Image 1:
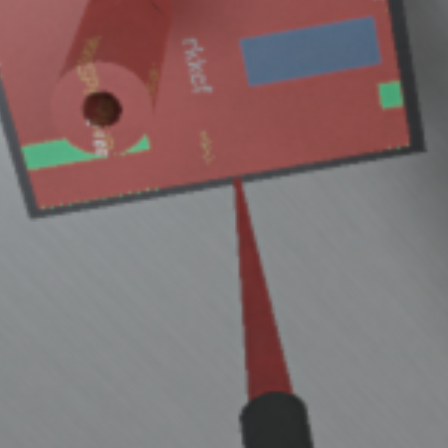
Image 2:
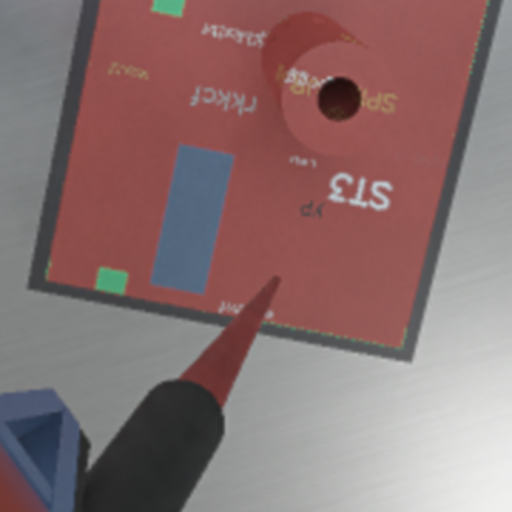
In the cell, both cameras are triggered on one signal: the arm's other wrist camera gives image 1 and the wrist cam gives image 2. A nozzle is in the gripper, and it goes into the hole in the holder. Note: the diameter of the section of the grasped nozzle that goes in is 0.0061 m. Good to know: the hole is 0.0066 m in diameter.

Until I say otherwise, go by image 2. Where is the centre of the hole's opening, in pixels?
(339, 99)

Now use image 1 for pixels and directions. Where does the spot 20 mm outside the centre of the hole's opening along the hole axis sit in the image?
(87, 160)

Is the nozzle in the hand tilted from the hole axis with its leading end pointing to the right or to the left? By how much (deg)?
Left, 9.0°

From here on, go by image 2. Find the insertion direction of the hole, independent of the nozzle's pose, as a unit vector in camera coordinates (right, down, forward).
[-0.04, -0.18, 0.98]

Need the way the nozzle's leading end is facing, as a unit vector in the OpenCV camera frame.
[0.22, -0.19, 0.96]

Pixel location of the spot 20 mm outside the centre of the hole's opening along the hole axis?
(357, 122)

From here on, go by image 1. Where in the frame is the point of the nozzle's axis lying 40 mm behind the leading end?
(267, 376)

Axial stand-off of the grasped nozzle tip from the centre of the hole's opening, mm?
23.0 mm

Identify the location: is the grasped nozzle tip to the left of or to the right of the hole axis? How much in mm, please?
Right, 22.7 mm

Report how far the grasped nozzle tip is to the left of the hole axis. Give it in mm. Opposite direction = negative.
-22.7

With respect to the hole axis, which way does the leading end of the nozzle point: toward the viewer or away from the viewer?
Toward

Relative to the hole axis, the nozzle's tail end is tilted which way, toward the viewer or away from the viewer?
Away

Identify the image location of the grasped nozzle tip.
(237, 180)

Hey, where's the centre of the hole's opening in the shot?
(101, 109)

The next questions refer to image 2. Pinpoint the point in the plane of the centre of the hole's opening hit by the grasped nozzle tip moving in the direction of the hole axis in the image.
(265, 235)

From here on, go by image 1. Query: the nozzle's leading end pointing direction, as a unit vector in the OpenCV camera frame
[-0.15, -0.61, 0.78]

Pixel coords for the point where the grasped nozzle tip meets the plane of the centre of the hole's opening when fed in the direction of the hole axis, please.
(240, 120)

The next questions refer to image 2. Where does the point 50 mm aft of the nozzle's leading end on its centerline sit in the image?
(172, 435)

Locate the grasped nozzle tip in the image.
(276, 279)

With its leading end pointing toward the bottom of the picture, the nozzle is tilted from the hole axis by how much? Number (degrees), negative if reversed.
-0.7
